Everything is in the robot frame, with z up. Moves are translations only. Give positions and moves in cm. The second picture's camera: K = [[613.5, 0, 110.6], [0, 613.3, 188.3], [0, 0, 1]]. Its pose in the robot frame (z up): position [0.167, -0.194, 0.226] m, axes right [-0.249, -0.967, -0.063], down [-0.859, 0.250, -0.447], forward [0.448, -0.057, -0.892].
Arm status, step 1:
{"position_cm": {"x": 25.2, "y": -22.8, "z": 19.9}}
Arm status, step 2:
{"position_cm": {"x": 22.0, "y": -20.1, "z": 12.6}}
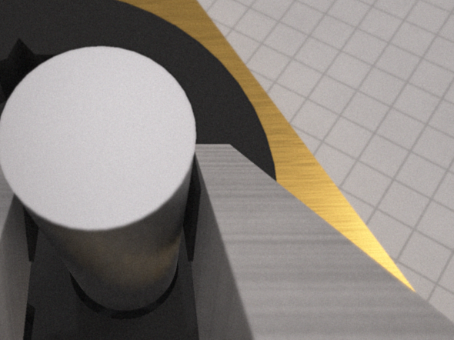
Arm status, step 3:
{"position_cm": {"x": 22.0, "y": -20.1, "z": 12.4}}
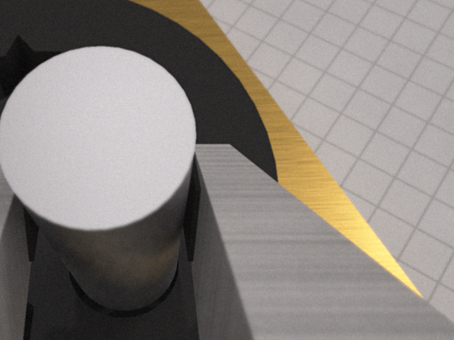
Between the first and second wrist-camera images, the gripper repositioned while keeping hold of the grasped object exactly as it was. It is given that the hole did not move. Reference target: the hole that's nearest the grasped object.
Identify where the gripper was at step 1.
{"x": 25.2, "y": -22.8, "z": 19.9}
